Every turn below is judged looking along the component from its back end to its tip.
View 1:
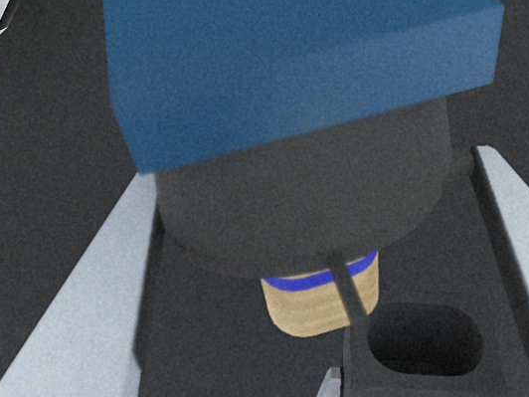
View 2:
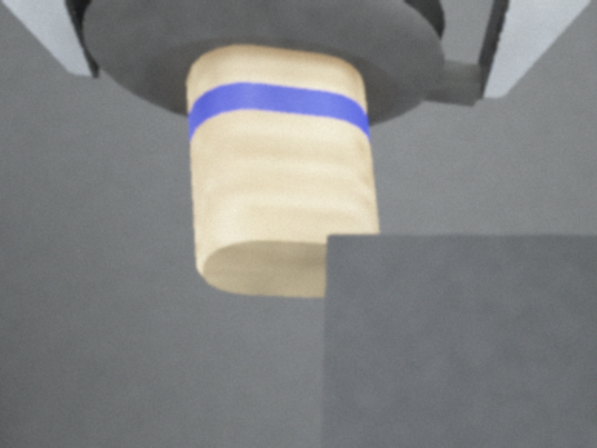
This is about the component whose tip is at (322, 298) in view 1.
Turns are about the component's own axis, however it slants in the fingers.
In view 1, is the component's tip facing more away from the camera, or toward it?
away
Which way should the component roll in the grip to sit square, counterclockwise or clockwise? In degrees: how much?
clockwise, 13°
